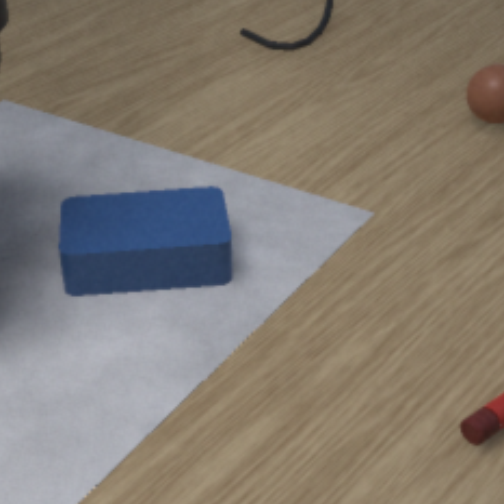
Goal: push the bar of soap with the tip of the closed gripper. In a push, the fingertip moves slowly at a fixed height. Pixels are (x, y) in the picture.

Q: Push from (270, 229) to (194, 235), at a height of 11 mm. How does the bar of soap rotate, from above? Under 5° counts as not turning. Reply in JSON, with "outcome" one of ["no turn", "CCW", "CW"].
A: {"outcome": "no turn"}
